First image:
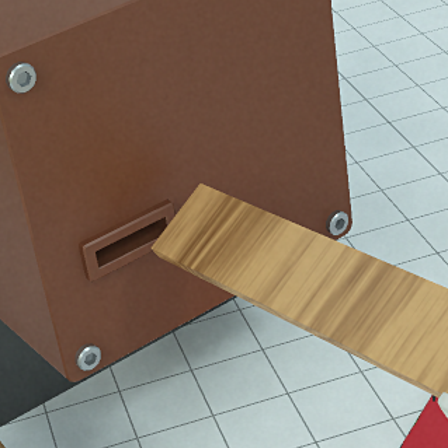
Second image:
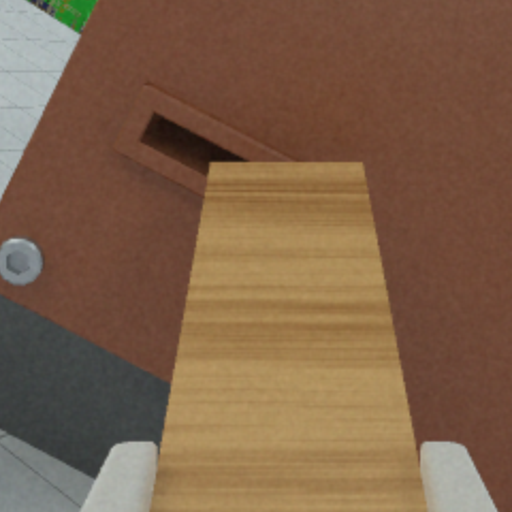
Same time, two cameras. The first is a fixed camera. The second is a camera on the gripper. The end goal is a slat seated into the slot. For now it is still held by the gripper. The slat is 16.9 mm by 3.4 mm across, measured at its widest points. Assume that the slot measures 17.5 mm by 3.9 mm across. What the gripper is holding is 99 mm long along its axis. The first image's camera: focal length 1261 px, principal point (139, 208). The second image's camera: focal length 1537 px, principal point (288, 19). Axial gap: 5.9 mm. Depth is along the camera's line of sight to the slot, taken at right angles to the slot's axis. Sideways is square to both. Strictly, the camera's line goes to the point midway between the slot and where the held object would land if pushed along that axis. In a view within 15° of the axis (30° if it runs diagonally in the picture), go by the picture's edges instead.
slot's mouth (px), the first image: (133, 242)
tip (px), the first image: (178, 219)
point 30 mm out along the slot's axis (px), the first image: (220, 301)
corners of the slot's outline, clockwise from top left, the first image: (95, 252), (166, 217), (169, 232), (99, 268)
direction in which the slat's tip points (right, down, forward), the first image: [-0.64, -0.30, 0.71]
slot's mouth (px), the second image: (212, 161)
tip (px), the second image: (286, 176)
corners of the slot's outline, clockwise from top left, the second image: (153, 112), (287, 182), (271, 211), (138, 141)
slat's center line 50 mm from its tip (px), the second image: (287, 349)
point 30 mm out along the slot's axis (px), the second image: (167, 229)
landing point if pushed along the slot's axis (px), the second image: (291, 164)
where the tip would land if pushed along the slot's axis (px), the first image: (162, 209)

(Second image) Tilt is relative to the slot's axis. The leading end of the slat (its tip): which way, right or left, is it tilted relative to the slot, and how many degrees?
Left, 6°

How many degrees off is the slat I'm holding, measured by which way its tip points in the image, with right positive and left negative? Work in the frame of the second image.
-6°

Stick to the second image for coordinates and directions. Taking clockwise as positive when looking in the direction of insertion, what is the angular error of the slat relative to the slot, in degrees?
-27°

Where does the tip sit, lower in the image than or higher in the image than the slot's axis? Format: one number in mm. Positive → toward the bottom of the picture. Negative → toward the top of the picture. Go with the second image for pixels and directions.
0.1

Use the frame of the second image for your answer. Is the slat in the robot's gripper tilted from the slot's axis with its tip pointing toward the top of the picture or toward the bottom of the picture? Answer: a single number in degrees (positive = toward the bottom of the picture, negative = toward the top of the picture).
-3

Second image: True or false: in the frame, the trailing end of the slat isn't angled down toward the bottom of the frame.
False
